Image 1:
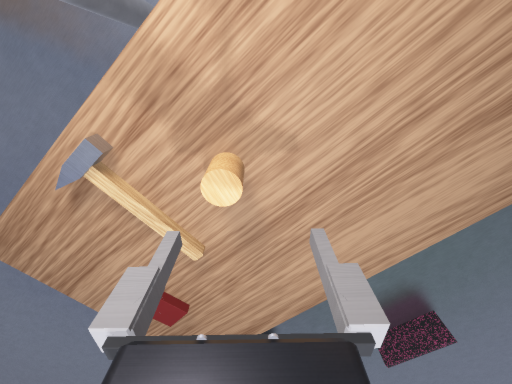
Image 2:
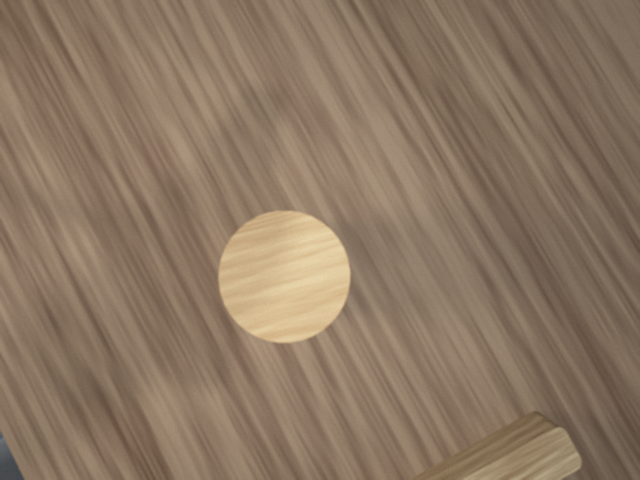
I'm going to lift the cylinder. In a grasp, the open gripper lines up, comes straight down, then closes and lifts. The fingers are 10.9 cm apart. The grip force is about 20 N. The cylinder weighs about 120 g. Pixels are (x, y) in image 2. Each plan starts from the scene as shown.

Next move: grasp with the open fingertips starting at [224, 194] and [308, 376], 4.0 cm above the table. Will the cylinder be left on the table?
No

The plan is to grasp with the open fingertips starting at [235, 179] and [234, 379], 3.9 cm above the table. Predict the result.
It slips out as the fingers close.

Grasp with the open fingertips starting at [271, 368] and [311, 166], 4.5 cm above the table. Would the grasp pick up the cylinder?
Yes

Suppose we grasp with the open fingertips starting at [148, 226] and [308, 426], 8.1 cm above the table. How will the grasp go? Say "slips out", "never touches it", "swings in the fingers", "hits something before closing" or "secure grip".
never touches it

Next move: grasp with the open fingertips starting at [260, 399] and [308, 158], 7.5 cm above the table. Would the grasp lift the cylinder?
No

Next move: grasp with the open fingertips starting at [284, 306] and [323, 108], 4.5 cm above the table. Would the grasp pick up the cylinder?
No

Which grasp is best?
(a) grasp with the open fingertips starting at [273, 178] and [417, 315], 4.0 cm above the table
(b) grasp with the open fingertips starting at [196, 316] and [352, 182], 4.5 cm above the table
(b)

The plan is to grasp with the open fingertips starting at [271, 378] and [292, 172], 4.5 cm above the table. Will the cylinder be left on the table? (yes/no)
no

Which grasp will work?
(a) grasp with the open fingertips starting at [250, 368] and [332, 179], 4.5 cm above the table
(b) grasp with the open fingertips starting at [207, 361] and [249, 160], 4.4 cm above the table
(a)

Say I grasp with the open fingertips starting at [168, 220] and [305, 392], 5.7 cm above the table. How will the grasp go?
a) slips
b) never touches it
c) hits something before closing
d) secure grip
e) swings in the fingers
a

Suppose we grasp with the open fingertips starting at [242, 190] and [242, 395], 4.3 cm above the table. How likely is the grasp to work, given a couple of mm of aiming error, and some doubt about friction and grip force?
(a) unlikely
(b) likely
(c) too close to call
c
